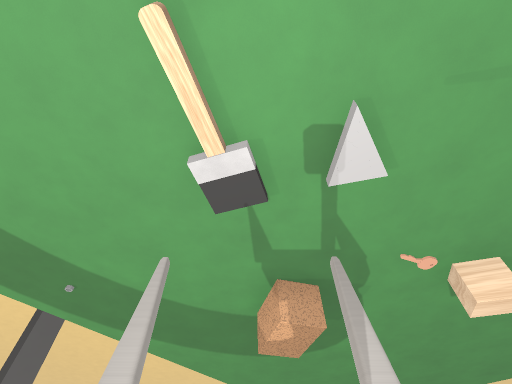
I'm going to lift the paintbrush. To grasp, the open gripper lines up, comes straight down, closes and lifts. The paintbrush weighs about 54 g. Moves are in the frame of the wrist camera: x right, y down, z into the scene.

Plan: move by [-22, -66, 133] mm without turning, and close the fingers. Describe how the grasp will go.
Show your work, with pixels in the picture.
Open fingertips: [188, 155] and [270, 155]
Their height above the table: 15 mm
Way in: clear.
Between the pads: nothing. They close 2 mm short of it.
Answer: The fingers miss it, and close on air.
